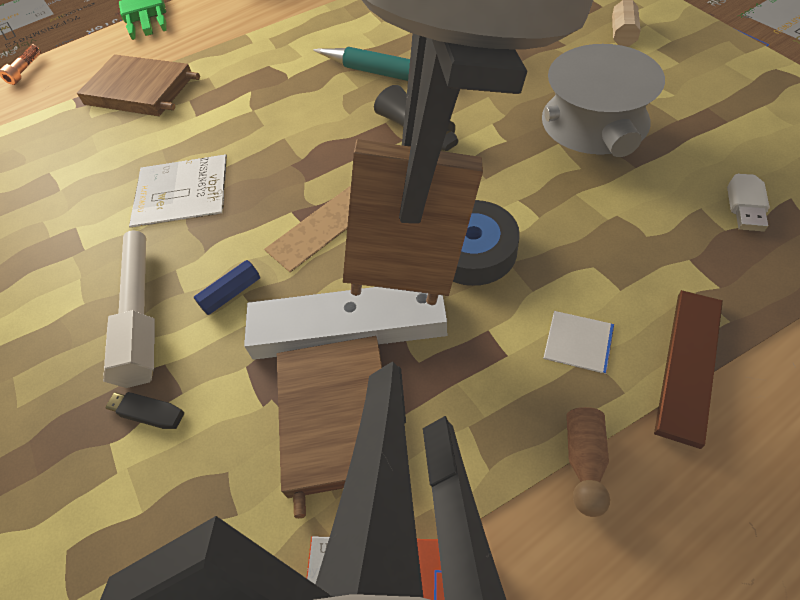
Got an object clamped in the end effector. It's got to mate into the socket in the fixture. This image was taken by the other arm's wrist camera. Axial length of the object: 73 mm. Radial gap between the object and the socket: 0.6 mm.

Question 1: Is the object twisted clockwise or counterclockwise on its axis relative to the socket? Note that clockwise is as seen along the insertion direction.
Clockwise
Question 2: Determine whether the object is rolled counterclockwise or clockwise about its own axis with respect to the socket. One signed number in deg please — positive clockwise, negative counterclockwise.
7.9
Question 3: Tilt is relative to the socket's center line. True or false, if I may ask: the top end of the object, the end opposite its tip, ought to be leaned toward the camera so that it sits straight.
True
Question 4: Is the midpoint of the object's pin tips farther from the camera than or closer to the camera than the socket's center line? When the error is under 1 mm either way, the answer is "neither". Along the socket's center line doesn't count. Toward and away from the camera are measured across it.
Closer
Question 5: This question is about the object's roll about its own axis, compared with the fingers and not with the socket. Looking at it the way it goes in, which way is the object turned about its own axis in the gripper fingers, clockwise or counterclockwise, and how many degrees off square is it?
7.9° clockwise
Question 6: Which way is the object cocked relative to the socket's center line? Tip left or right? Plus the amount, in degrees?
14.0 degrees left
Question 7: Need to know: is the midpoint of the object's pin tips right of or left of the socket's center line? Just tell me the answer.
Right
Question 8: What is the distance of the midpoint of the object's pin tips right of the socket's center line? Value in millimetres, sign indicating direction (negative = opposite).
4
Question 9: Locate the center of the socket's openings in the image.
[386, 302]
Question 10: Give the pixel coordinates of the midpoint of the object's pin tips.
[393, 297]
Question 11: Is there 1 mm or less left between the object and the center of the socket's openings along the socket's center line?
No
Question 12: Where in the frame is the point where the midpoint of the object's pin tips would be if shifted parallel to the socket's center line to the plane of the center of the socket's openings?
[395, 310]
